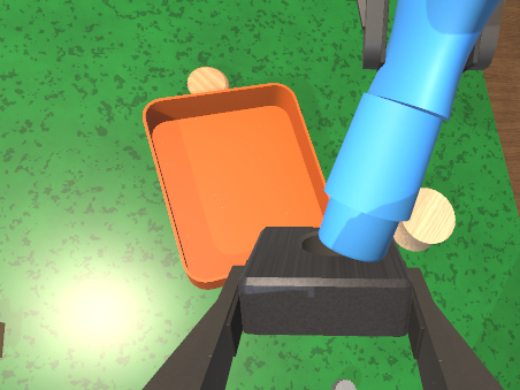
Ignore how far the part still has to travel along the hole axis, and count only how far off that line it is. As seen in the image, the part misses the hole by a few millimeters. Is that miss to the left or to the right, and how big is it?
To the right, 4.9 mm

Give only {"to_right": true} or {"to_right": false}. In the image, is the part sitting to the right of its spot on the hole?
{"to_right": true}

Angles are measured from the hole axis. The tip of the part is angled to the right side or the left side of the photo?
It is angled to the left side.

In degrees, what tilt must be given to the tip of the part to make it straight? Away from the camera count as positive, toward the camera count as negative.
+2.2°

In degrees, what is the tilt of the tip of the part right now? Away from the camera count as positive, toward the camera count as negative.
-2.2°

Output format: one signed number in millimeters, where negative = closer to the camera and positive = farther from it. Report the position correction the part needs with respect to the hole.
10.3

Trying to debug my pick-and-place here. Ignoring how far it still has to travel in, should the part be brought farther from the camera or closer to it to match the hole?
Farther
